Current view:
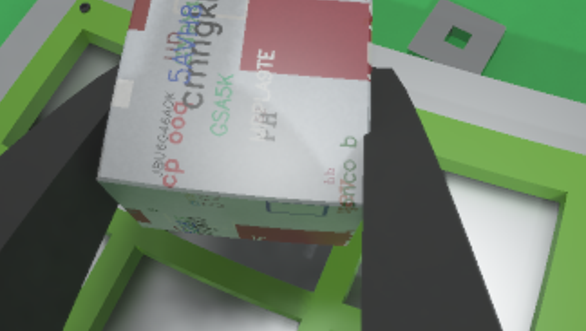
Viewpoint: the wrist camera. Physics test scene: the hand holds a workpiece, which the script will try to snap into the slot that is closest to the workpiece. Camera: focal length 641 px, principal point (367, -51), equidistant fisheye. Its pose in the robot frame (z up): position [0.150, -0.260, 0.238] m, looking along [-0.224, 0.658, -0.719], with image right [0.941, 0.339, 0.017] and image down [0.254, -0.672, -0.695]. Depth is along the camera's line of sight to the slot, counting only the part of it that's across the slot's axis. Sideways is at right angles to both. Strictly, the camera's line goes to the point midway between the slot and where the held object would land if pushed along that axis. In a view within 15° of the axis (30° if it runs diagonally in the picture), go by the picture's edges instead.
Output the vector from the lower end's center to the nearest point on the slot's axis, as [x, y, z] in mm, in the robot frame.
[0.2, 0.2, 0.0]
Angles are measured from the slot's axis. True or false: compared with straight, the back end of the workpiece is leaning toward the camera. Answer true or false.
true
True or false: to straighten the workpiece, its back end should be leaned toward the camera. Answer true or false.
false
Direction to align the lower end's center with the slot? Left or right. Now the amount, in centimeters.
0.0 cm
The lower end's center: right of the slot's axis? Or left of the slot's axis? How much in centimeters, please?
0.0 cm
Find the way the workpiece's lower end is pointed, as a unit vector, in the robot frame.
[-0.14, 0.09, -0.99]
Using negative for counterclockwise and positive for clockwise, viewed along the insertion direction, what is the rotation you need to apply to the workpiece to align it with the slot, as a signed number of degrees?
+19.2°
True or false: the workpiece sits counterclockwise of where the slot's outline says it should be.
True.
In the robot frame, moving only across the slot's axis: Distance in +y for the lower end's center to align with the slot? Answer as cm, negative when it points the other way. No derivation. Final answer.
0.0
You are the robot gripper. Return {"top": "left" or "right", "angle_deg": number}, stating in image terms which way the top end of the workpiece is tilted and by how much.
{"top": "right", "angle_deg": 3.0}
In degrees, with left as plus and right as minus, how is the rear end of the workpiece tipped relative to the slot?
-3.0°
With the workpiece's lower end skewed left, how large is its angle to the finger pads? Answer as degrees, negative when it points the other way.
6.4
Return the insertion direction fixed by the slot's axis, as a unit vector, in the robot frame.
[0.00, 0.00, -1.00]
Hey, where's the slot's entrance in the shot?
(264, 181)
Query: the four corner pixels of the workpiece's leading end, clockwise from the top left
(173, 50), (350, 66), (344, 243), (145, 224)
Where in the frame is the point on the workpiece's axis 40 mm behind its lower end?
(243, 74)
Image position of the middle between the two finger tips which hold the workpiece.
(258, 90)
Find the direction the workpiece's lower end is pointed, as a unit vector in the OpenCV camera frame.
[-0.12, 0.59, 0.80]
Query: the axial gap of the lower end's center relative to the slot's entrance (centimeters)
2.3 cm
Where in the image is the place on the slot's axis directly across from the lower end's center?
(253, 143)
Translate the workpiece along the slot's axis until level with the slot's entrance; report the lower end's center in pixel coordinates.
(263, 181)
